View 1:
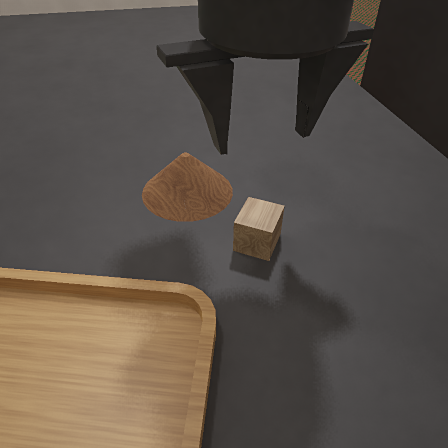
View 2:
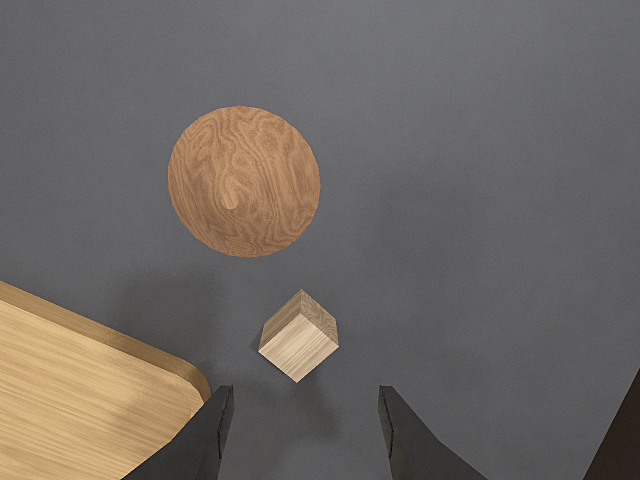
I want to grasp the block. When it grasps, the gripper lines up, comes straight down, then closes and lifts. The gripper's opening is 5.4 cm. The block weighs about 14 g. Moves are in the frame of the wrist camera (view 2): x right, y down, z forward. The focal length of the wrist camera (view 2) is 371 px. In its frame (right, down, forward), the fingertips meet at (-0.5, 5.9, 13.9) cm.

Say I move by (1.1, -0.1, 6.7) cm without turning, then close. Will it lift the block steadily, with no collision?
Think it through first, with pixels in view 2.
Open fingertips: (282, 344) and (379, 344)
Their height above the table: 1.3 cm
Way in: a finger hits the block at (279, 350).
Answer: No
